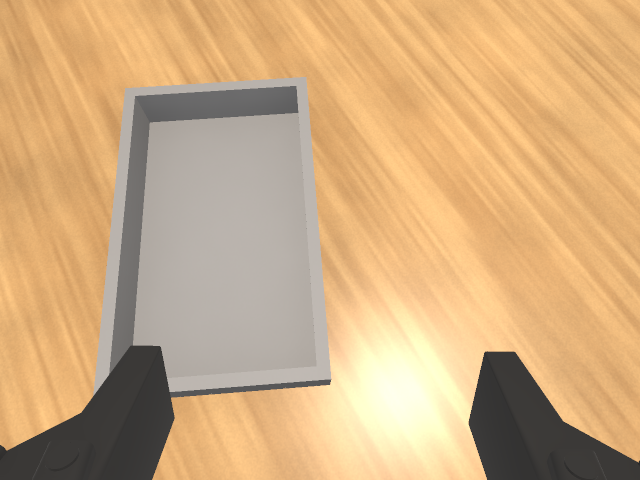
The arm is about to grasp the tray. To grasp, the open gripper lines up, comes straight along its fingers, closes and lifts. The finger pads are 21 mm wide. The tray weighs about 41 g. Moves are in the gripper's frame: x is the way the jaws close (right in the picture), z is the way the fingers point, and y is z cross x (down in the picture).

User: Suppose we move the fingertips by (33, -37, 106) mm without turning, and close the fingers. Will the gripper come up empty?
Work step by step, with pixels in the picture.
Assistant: Open fingertips: (325, 106) and (498, 109)
Their height above the table: 16 mm
Way in: a finger hits the tray at (307, 145).
Answer: Yes.
